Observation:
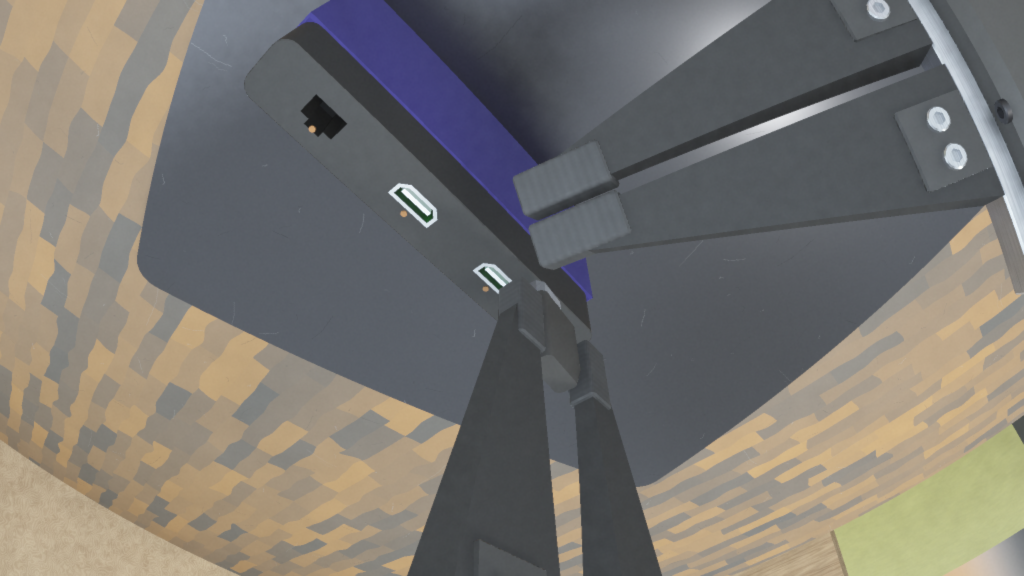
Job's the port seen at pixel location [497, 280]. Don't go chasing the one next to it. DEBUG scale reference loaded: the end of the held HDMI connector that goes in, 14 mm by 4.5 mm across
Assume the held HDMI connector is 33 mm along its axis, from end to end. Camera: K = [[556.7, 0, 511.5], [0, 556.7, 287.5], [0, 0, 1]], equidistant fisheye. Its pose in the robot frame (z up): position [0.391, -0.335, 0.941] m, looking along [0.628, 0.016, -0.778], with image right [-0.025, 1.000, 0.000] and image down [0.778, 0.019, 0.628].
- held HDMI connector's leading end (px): [545, 294]
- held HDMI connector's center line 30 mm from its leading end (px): [553, 367]
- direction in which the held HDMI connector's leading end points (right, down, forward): [-0.02, -0.65, 0.76]
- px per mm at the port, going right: 3.1
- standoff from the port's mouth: 8.9 mm
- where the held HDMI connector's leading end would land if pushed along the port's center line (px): [544, 277]

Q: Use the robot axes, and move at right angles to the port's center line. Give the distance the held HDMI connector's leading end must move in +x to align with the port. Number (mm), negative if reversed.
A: +1.8

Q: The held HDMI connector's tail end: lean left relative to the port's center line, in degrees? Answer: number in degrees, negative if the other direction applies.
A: -1

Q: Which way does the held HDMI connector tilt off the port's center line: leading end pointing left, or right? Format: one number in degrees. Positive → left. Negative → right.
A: +1

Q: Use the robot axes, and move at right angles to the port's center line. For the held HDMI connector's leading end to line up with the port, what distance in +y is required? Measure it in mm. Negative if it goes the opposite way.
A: -15.2

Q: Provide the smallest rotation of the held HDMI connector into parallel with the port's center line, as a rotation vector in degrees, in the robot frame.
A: [1, -2, 0]

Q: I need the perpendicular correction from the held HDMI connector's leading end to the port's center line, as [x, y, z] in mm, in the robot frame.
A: [1.8, -15.2, 0.0]

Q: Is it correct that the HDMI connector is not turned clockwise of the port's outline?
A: No

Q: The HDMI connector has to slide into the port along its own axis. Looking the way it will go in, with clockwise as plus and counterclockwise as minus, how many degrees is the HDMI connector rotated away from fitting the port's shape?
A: +7°

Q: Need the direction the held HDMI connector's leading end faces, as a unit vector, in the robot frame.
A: [-0.03, -0.02, -1.00]

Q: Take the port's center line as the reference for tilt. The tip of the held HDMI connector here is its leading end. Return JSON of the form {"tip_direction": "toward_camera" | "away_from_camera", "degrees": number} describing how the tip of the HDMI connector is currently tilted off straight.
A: {"tip_direction": "toward_camera", "degrees": 2}

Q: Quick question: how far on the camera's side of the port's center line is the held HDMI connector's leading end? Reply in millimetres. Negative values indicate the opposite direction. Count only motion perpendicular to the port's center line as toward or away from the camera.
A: +1.0
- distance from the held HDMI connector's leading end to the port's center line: 15.3 mm
